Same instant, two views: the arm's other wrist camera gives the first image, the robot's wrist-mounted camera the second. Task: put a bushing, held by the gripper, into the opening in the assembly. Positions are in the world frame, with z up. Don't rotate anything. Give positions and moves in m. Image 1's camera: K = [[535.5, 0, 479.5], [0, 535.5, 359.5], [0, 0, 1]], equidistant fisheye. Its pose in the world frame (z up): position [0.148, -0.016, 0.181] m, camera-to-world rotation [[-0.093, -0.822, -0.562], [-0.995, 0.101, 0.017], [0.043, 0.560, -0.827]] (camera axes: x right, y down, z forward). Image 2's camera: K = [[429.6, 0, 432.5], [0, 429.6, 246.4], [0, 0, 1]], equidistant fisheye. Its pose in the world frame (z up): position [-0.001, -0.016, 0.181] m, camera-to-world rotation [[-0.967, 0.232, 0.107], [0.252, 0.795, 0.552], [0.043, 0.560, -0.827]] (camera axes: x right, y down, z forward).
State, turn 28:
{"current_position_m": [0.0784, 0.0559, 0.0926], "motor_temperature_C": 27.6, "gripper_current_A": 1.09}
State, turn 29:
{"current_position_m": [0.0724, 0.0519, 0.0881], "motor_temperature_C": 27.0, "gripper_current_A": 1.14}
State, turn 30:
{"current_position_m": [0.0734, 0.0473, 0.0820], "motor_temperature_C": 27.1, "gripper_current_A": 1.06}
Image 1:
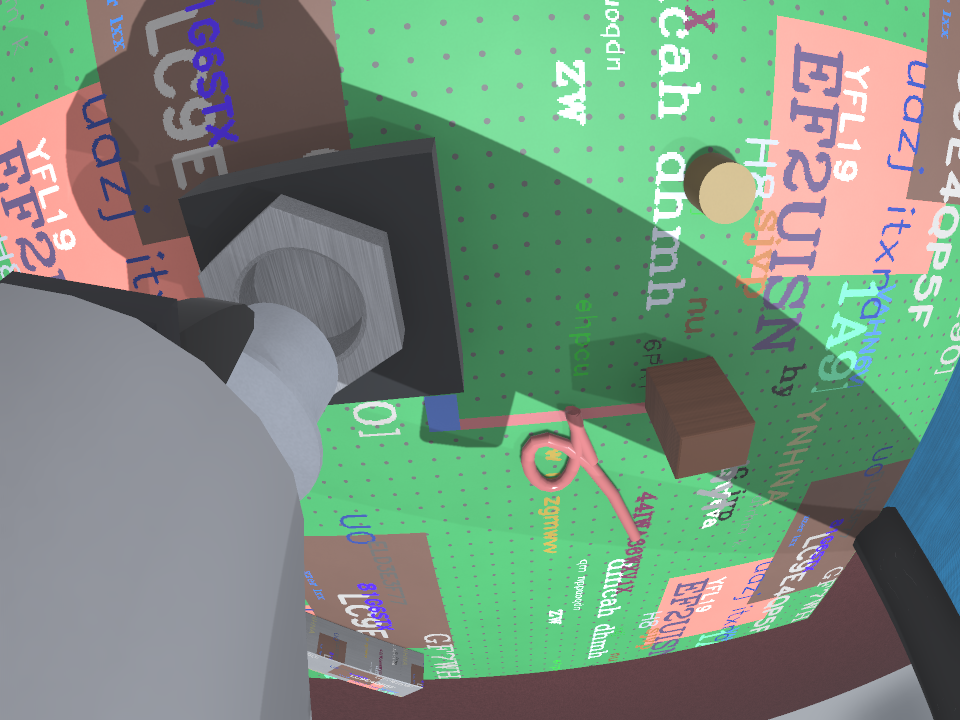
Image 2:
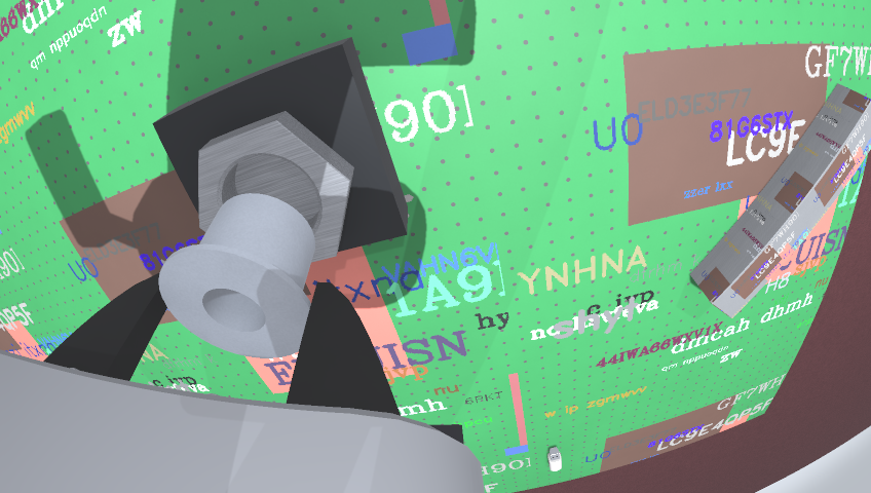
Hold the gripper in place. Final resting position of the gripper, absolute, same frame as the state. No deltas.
[0.0734, 0.0473, 0.0820]
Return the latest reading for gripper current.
1.06 A
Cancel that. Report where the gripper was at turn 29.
[0.0724, 0.0519, 0.0881]
